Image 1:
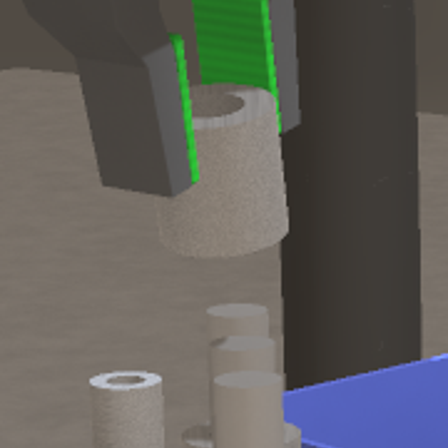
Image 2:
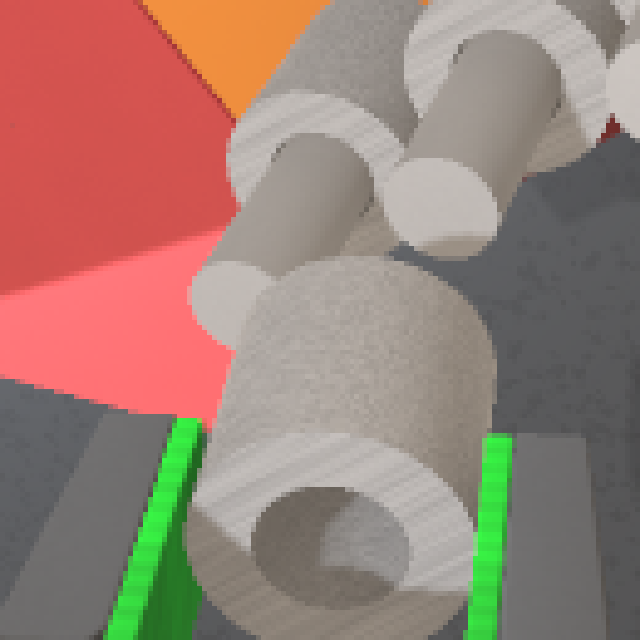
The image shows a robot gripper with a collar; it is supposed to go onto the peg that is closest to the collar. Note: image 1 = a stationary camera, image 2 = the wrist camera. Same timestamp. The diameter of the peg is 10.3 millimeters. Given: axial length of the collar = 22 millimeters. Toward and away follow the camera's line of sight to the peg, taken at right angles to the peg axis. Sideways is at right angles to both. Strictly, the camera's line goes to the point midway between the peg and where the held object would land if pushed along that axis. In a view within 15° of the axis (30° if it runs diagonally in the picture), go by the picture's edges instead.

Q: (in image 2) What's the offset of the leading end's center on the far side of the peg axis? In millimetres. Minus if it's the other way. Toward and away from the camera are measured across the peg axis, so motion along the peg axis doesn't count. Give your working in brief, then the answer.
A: Image 2: leading end at (367, 362), peg at (440, 209)
Image 1: leading end at (225, 234), peg at (242, 342)
Let g be the gap along the axis, d the offset away from image 2's camera, and s the offset to the right in image 2
s ≈ 0.5 mm
In image 2 it looks 13.3 mm out along the axis: 0.61 g + 0.79 d = 13.3
In image 1 it looks 17.6 mm out along the axis: 0.97 g + 0.2 d - 0.12 s = 17.6
Solving: g = 17.5 mm, d = 3.3 mm
So: 3.3

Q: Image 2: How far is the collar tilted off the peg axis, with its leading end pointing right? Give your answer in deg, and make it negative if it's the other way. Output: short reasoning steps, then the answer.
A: Leading end at (367, 362)
20 mm back along its center line: (334, 531)
If it were straight, that would be at (277, 535)
The difference has a component of 48.2 px right
At about 14.31 px/mm, that's 48.2 / 14.31 = 3.4 mm
Its rear end leans asin(3.4 / 20) = 10° that way, so its leading end points left
So: -10

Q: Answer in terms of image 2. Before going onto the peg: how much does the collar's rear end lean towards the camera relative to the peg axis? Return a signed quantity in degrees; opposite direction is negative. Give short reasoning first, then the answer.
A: Leading end at (367, 362)
20 mm back along its center line: (334, 531)
If it were straight, that would be at (277, 535)
The difference has a component of 24.9 px towards the camera
At about 9.82 px/mm, that's 24.9 / 9.82 = 2.5 mm
Its rear end leans asin(2.5 / 20) = 7° that way, so its leading end points away from the camera
So: 7
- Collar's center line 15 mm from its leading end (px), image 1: (214, 146)
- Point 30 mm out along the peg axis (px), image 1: (236, 159)
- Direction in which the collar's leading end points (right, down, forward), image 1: [0.01, 0.89, 0.45]
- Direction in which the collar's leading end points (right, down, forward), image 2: [0.07, -0.49, 0.87]
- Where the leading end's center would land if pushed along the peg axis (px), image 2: (431, 238)
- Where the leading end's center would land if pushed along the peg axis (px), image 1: (228, 339)
